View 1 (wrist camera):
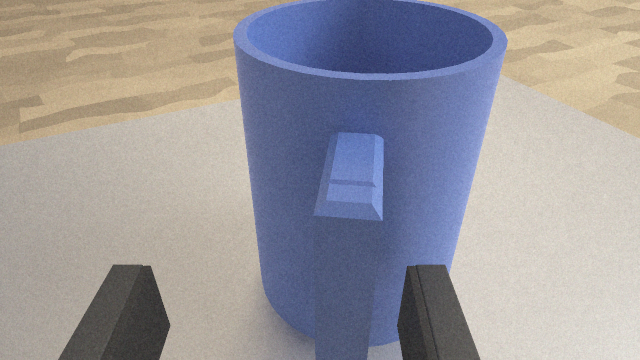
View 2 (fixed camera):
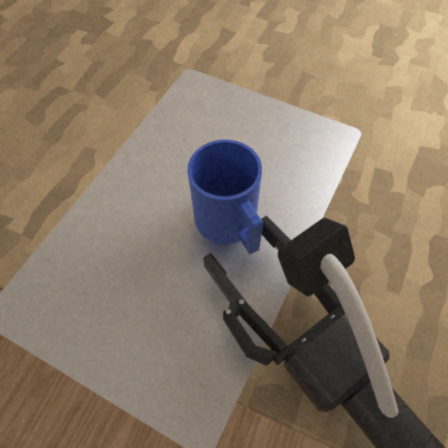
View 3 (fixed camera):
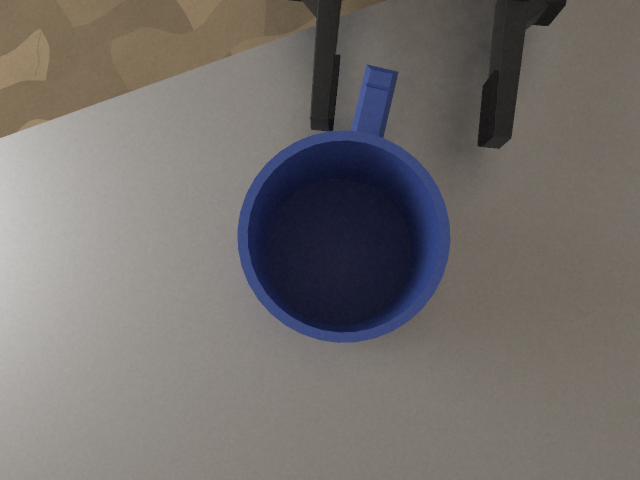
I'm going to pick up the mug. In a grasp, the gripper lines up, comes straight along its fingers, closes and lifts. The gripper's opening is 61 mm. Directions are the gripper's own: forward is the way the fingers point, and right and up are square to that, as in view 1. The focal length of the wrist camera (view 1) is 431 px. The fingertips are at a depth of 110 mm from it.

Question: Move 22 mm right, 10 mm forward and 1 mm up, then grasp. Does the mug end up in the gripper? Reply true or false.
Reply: true

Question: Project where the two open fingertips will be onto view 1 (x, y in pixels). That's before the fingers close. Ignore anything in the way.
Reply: [251, 266] and [475, 266]

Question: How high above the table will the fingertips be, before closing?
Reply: 42 mm
